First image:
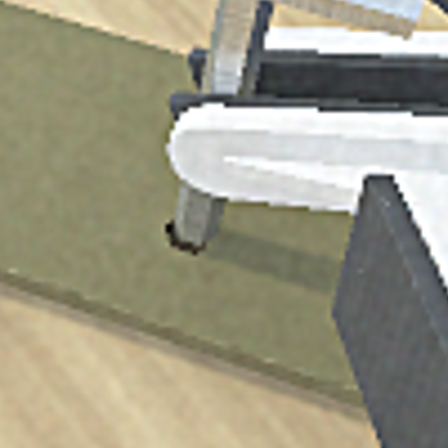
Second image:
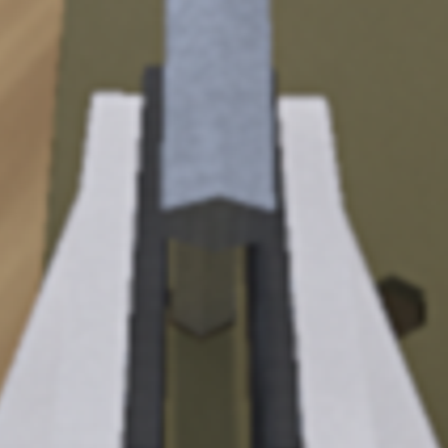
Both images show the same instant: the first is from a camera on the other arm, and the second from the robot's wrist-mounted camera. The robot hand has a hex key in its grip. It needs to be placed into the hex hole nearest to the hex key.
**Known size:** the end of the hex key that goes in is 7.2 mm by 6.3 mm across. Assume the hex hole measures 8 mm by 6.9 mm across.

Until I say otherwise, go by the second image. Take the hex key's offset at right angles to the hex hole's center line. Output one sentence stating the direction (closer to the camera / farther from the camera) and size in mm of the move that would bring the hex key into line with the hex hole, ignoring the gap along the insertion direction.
Move it 0.8 mm farther from the camera.
